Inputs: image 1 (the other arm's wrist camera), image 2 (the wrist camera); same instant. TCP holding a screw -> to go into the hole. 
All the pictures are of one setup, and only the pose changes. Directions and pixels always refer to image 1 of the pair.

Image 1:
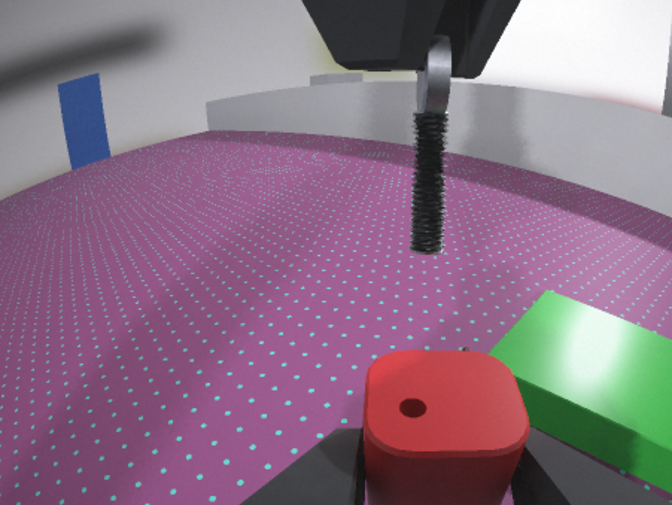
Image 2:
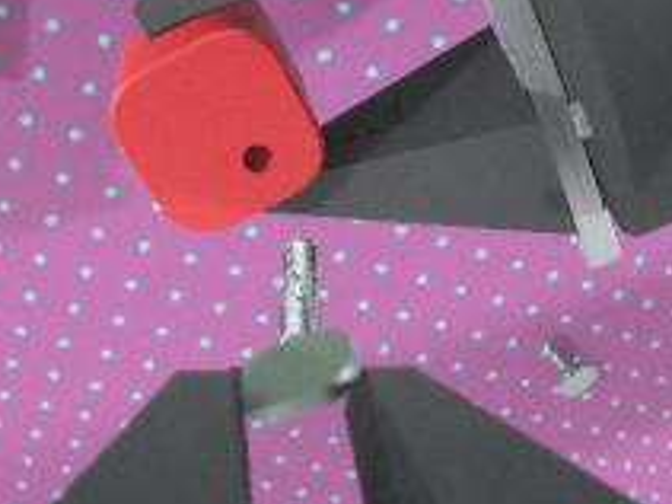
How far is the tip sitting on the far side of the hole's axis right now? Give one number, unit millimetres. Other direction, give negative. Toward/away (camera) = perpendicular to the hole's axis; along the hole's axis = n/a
-3.3
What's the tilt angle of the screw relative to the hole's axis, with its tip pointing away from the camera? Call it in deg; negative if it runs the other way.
-9
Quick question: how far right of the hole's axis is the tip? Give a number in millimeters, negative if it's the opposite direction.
0.5

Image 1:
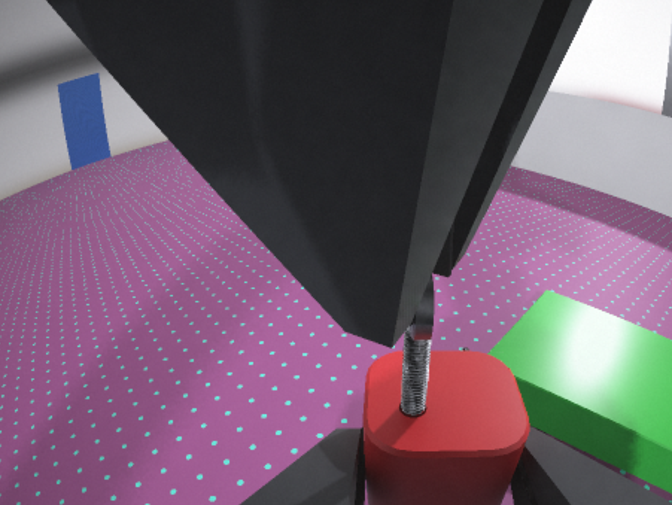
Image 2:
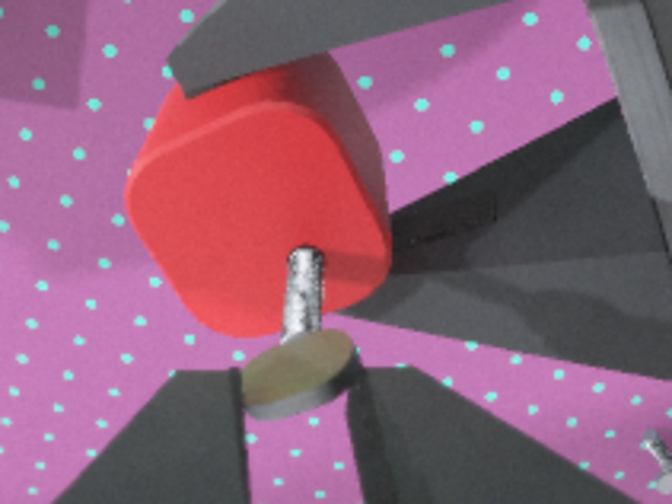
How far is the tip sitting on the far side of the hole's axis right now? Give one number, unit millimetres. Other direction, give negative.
0.0
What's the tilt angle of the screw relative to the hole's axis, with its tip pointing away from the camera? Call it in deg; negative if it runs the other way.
0
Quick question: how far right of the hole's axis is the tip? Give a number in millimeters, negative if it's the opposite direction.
0.0

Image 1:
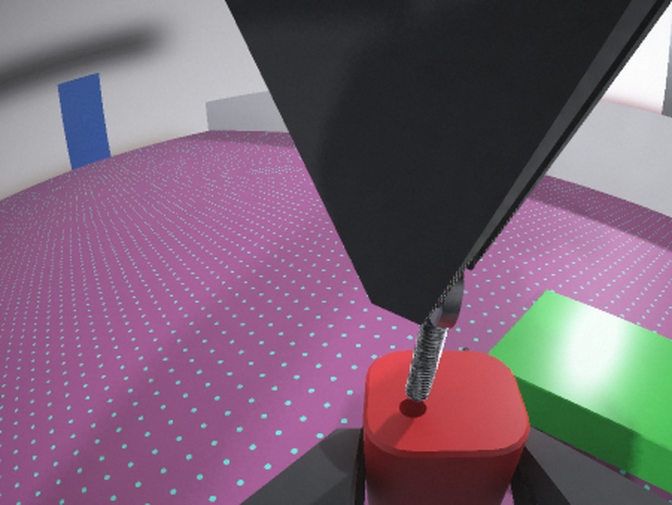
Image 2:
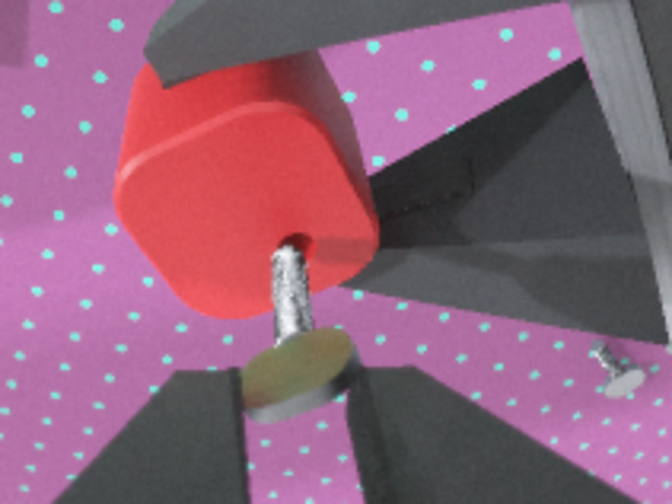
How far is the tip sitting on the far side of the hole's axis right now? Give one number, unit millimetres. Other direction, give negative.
0.9
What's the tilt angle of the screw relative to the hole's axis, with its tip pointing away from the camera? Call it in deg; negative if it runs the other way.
2
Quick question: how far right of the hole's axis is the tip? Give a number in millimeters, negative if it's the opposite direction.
0.5

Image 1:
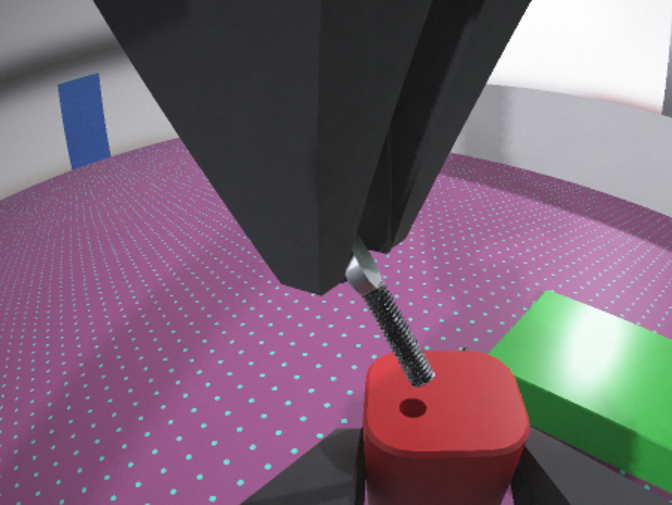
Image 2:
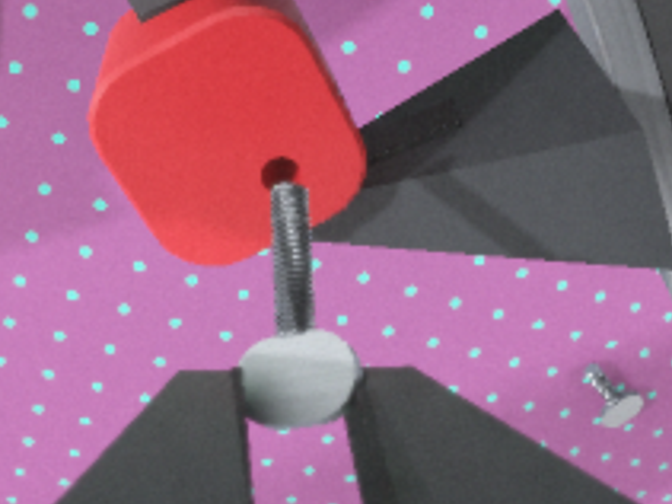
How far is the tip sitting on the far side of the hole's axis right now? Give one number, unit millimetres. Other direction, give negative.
-0.7
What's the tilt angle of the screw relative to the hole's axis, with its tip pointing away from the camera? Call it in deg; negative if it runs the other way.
-16
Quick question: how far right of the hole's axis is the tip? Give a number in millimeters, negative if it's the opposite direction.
1.3
